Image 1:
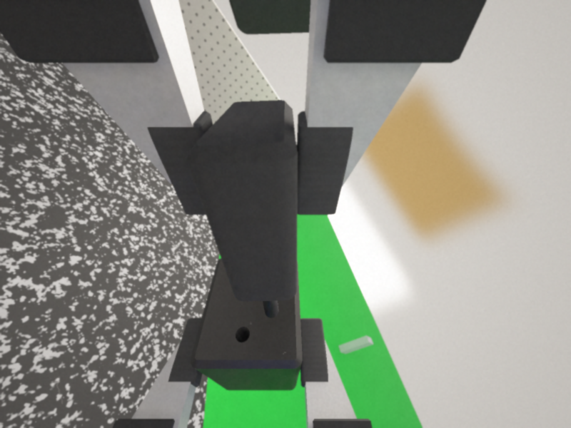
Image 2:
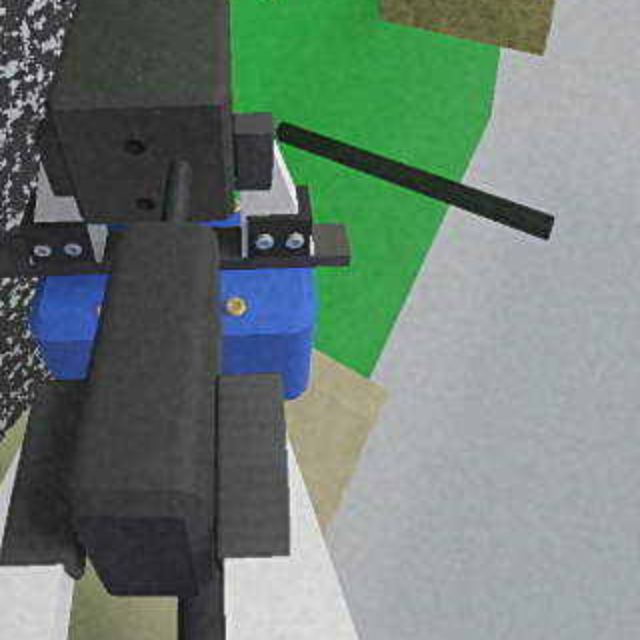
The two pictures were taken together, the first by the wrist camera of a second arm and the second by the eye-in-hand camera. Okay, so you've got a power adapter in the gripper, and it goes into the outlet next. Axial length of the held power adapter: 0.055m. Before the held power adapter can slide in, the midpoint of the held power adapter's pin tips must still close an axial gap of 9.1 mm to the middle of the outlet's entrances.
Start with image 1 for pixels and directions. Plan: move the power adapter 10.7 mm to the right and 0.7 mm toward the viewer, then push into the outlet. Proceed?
Not yet. That move goes the wrong way. Swing the power adapter's back end 6° toward the viewer, pivoting on its leading end. Move the power adapter 10.7 mm to the left and 0.7 mm toward the viewer. Then guide it straight in.

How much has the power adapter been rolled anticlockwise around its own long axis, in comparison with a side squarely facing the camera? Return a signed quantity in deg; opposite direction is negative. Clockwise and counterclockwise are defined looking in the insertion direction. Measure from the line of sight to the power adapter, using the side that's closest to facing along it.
-9
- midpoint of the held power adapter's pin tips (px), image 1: [273, 284]
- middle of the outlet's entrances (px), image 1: [246, 305]
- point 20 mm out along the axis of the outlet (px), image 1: [237, 278]
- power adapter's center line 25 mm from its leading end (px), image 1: [266, 233]
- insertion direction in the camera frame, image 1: [0.00, 0.72, 0.69]
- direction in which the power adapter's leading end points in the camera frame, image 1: [0.03, 0.78, 0.62]
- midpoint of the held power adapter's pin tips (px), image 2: [184, 201]
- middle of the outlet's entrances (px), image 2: [139, 177]
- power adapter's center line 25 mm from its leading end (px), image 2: [170, 321]
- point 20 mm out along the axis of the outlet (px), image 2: [128, 264]
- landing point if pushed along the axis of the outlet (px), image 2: [186, 165]
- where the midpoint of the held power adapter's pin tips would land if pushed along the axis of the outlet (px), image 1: [274, 296]

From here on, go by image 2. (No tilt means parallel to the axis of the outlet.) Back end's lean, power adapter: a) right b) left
b
